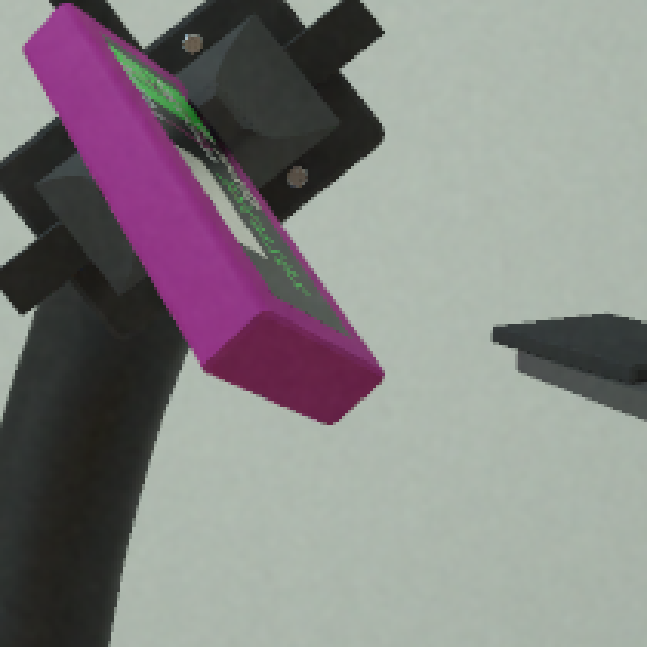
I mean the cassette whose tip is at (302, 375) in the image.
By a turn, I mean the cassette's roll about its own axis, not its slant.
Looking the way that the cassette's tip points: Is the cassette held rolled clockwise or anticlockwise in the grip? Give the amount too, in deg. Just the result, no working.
clockwise, 13°
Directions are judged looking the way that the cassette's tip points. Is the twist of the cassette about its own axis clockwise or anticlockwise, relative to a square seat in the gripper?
clockwise
